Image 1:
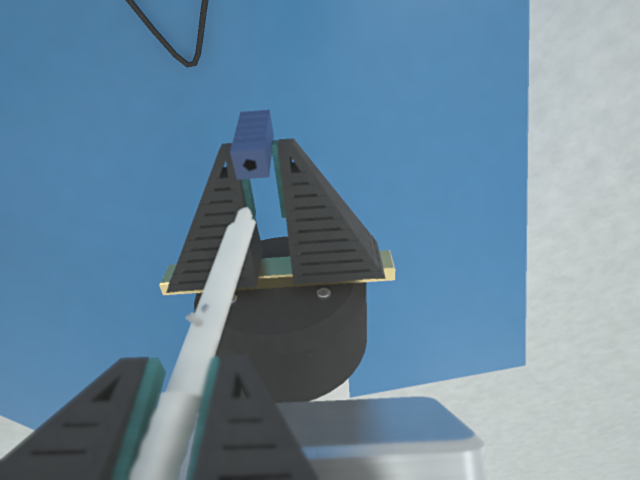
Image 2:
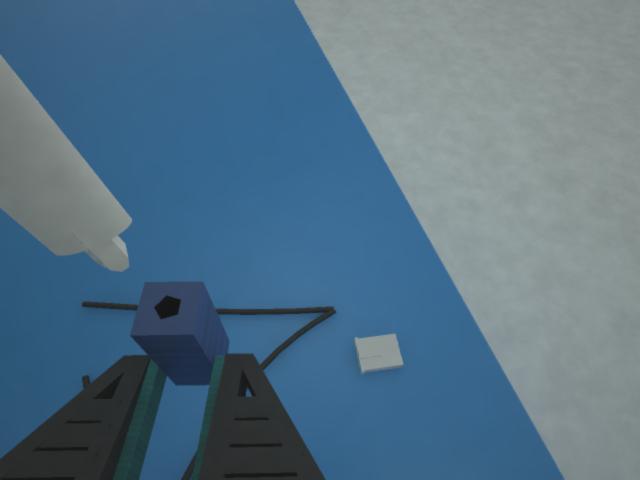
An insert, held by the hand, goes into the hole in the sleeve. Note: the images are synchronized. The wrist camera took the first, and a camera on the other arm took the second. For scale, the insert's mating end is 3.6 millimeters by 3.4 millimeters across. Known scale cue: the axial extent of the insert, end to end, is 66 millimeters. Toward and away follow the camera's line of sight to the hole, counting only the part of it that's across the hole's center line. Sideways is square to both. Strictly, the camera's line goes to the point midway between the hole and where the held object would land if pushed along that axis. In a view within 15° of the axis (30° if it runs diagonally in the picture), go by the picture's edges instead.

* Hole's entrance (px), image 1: (250, 165)
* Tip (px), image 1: (246, 209)
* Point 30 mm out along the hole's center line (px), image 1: (236, 239)
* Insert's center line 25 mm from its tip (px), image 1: (220, 287)
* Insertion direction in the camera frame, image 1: [-0.03, -0.69, 0.73]
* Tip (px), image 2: (123, 265)
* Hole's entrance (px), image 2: (168, 307)
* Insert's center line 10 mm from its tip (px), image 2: (70, 211)
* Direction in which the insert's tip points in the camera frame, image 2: [0.12, 0.58, 0.81]
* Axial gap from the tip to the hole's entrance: 16.0 mm
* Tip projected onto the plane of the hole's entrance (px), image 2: (165, 324)
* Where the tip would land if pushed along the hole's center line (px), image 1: (252, 173)
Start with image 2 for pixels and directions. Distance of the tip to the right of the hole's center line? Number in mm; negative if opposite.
-1.7
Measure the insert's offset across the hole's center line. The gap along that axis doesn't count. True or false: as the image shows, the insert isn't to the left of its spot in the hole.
False
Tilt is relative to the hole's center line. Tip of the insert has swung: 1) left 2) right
2
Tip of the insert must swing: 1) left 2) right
1
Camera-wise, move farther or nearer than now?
Farther
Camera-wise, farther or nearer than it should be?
Nearer
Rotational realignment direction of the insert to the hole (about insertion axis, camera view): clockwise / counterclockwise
clockwise
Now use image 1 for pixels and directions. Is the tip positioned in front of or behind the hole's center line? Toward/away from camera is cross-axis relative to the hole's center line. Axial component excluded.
Behind
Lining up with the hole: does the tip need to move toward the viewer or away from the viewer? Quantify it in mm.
2.7 mm toward
